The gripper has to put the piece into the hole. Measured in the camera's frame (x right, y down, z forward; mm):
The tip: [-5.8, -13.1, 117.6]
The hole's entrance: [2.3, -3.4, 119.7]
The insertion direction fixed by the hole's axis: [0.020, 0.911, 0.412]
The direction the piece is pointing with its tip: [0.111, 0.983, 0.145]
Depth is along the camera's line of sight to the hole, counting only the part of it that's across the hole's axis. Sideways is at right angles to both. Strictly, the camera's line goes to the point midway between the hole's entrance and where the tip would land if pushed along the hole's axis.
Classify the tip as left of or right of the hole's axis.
Left
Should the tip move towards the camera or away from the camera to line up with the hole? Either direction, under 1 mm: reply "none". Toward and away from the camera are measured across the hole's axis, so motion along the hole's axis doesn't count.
Towards
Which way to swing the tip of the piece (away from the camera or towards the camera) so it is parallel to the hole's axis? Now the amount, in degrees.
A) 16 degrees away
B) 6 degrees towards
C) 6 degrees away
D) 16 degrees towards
A
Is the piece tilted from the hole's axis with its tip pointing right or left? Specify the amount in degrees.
Right, 5 degrees
